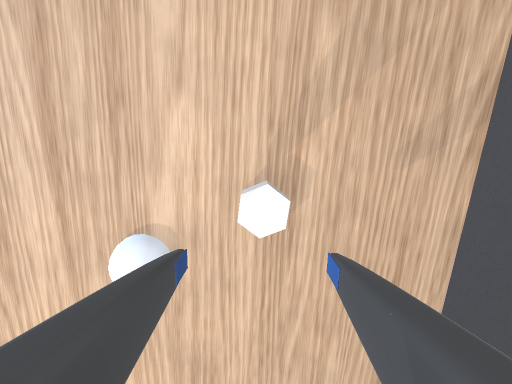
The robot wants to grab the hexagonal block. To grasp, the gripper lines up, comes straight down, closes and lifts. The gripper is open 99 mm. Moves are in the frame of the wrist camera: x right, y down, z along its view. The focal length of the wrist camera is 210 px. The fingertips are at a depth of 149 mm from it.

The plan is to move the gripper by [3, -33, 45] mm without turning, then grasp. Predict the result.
It's held firmly, and lifts cleanly.
